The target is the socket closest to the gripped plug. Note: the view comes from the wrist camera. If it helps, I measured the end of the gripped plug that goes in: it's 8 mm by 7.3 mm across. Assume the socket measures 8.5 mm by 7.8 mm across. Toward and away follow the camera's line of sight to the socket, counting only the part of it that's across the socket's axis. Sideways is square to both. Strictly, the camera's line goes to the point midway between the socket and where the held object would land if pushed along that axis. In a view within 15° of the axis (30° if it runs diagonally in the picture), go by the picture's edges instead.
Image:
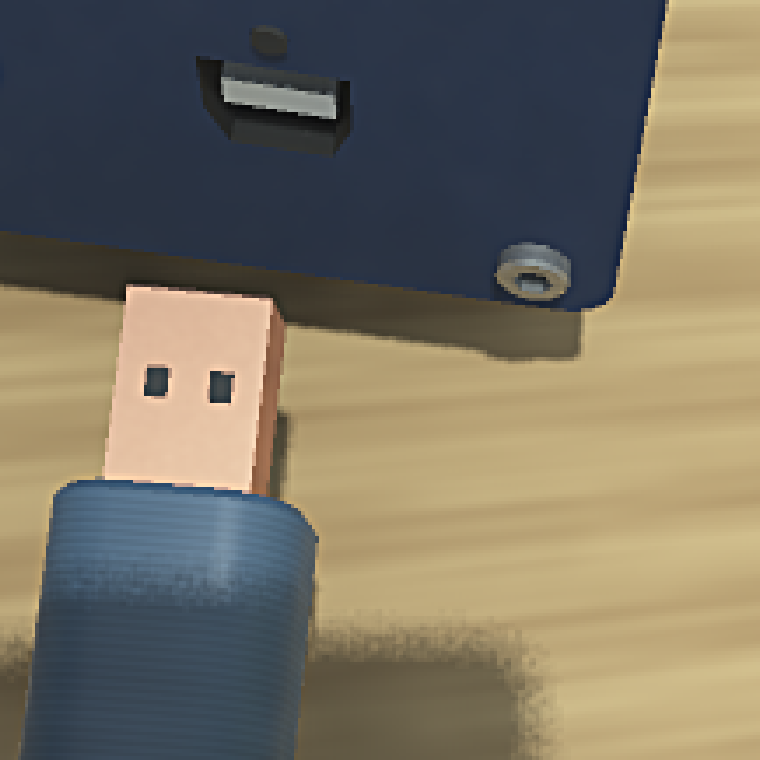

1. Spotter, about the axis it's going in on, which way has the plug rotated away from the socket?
Counterclockwise
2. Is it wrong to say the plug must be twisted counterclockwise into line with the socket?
Yes
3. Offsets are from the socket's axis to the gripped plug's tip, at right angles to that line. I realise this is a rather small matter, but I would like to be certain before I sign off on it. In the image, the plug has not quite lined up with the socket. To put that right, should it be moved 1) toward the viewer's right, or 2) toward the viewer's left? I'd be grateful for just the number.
1
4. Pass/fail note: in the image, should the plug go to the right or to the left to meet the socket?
To the right
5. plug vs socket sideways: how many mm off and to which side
1.6 mm, left
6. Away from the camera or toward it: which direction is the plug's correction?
Toward the camera.
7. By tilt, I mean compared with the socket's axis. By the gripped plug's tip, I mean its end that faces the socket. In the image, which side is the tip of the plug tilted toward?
Left
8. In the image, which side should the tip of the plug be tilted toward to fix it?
Right
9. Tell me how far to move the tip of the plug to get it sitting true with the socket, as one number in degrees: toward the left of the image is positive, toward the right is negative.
-2°
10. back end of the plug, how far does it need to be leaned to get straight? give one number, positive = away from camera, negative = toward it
-10°
